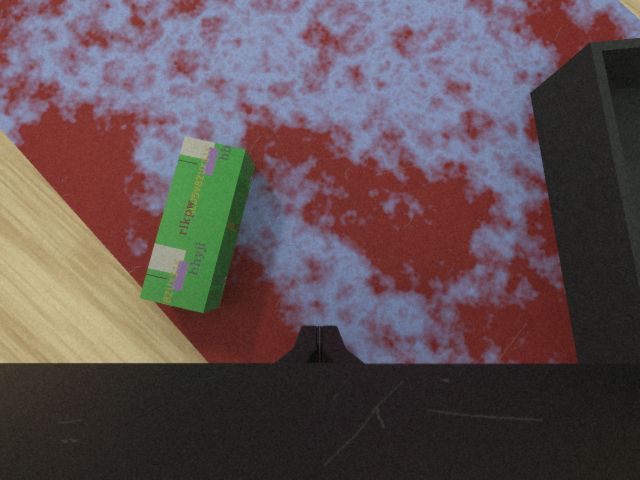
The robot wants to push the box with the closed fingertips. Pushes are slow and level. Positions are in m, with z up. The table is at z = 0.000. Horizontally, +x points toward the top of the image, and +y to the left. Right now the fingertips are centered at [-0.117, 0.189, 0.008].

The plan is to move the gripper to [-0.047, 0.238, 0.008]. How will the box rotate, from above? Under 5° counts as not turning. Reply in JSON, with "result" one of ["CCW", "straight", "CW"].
{"result": "CCW"}

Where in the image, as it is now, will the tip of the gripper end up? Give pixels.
[215, 189]

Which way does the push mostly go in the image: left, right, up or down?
up

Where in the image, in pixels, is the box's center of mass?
[202, 225]
